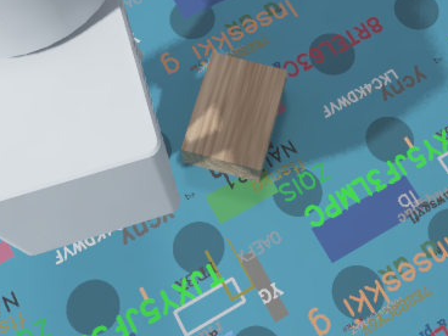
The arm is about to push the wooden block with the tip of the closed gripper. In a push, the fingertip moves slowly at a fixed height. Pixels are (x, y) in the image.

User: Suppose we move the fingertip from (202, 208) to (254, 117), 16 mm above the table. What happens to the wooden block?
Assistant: It slides, and turns counterclockwise by about 30° (seen from above).

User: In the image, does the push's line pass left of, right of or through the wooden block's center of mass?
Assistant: Right of it

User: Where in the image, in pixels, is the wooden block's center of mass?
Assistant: (235, 116)

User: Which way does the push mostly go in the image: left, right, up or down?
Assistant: up
